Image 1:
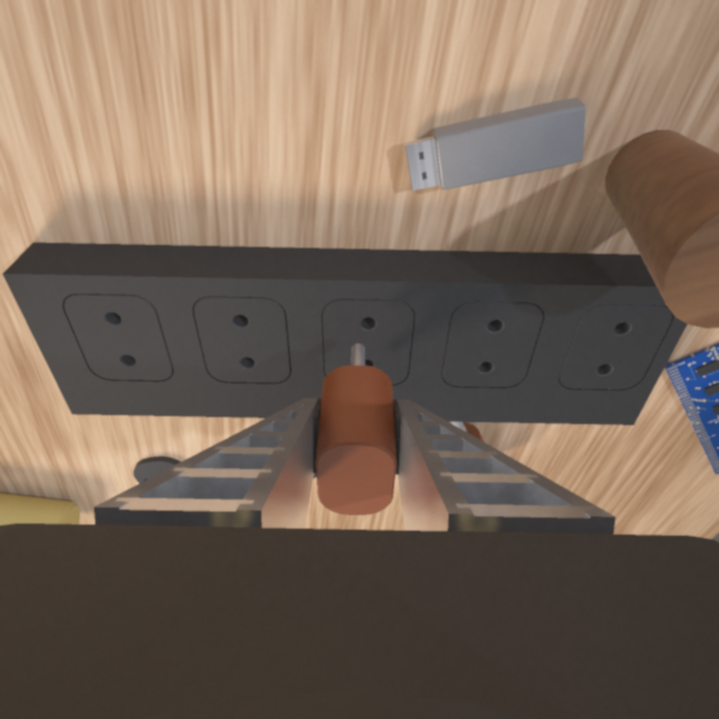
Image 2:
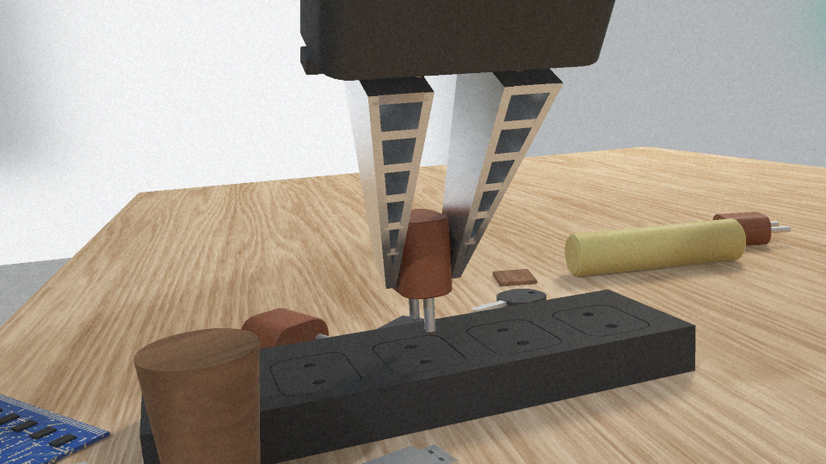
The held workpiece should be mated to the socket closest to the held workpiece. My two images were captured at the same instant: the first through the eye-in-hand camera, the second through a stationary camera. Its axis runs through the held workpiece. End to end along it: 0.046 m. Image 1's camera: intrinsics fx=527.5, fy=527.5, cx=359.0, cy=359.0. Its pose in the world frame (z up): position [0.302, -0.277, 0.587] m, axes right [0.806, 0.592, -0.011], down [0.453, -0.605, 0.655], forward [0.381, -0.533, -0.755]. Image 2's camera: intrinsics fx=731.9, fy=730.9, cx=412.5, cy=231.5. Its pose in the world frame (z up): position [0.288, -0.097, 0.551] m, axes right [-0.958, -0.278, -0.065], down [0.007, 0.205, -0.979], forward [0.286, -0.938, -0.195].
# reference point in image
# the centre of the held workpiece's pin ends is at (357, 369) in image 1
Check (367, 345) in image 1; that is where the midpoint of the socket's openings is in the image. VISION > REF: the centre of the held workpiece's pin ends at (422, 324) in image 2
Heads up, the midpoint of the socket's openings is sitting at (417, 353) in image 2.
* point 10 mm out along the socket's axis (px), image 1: (367, 364)
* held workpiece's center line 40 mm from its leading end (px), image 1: (356, 464)
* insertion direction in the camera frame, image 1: [0.01, -0.66, 0.76]
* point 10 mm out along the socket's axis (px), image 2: (416, 330)
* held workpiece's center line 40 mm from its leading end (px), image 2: (416, 230)
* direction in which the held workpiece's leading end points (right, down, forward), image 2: [0.06, 0.98, 0.19]
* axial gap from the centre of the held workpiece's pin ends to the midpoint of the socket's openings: 11.5 mm
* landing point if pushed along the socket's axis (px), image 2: (424, 351)
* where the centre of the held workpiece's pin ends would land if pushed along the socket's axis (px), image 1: (358, 347)

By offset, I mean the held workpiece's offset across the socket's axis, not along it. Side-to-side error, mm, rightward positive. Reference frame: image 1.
-3.2 mm

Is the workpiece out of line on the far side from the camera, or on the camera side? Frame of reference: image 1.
On the far side from the camera, 1.0 mm.

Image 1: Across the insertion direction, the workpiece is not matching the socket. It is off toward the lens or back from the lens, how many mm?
Back from the lens, 1.0 mm.

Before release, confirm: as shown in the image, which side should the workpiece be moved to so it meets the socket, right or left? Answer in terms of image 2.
Left

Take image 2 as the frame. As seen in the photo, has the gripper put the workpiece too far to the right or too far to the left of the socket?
It has put it too far to the right.
